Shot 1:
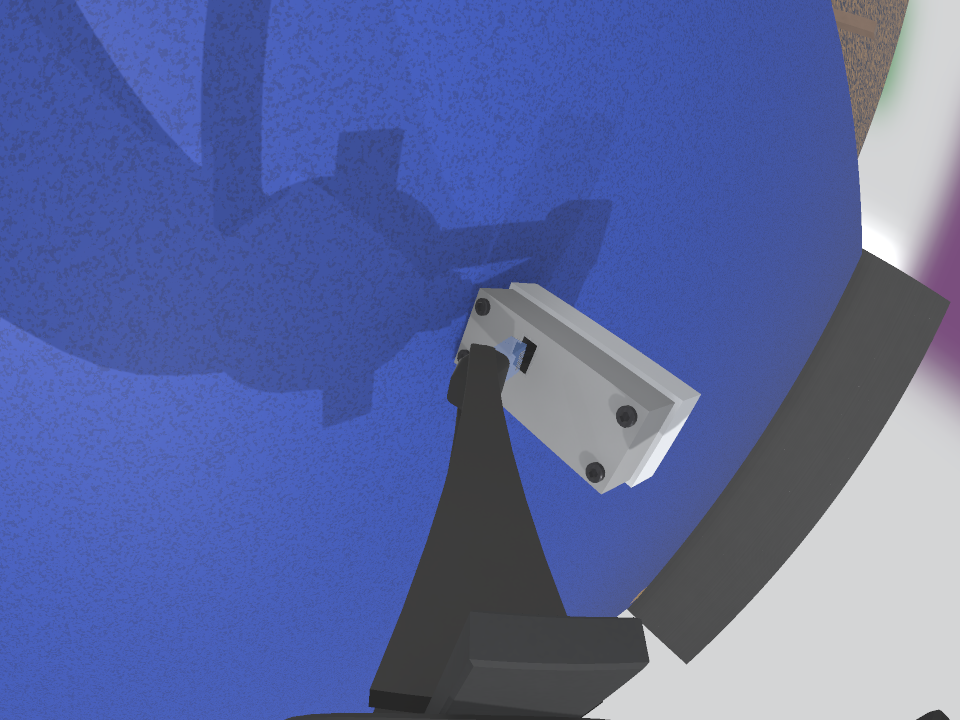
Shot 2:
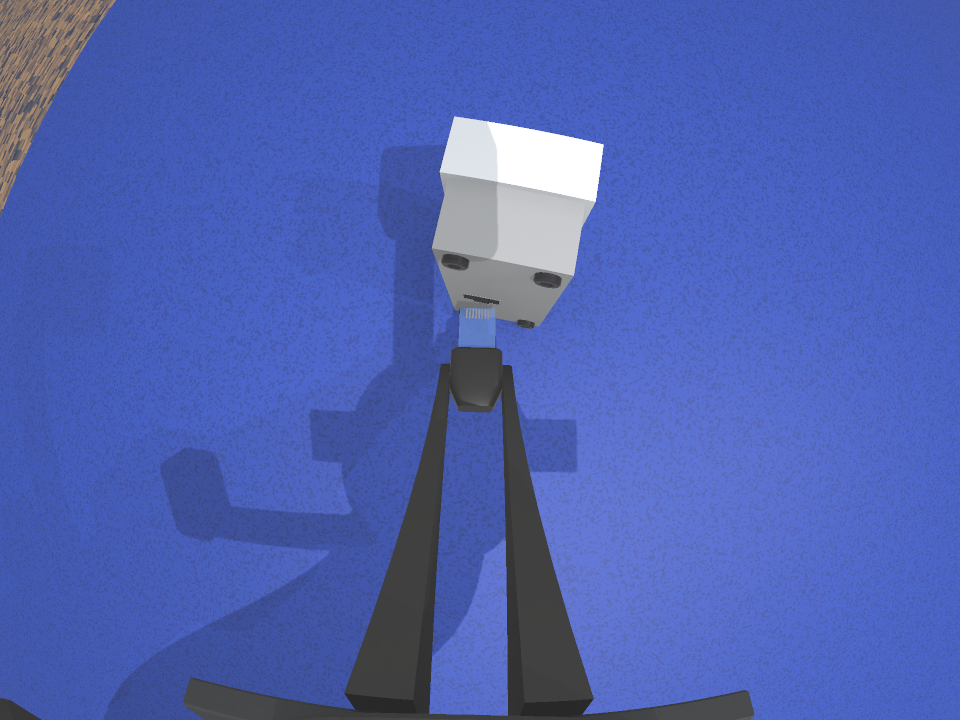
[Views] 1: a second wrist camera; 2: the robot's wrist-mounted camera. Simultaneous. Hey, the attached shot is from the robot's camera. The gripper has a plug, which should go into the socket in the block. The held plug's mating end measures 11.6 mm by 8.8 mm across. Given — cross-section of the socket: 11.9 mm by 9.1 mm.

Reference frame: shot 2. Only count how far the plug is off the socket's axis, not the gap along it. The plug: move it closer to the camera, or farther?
Closer
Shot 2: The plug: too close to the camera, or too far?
Too far
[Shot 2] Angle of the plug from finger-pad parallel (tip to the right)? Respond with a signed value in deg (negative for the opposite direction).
0
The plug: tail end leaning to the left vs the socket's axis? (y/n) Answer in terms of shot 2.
no
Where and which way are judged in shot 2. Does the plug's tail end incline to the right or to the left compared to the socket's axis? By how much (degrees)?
right, 9°
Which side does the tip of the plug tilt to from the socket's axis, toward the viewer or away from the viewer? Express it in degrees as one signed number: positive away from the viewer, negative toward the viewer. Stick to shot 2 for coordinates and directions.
17
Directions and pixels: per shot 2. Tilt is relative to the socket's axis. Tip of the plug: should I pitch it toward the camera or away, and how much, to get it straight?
Toward, 17°
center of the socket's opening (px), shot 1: [524, 355]
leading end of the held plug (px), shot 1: [515, 353]
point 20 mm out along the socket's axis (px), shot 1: [484, 359]
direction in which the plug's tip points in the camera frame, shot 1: [0.56, -0.36, 0.75]
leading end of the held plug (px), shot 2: [477, 312]
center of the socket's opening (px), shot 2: [481, 299]
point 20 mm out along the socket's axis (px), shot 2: [469, 358]
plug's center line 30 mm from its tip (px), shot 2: [475, 398]
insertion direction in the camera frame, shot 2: [0.20, -0.98, 0.09]
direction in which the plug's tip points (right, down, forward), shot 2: [0.02, -0.93, 0.37]
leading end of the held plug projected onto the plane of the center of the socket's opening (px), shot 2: [480, 299]
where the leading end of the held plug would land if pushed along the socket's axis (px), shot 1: [523, 353]
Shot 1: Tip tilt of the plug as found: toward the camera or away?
As found, the tip is tilted 8° away from the camera.
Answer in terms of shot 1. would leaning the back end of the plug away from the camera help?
yes
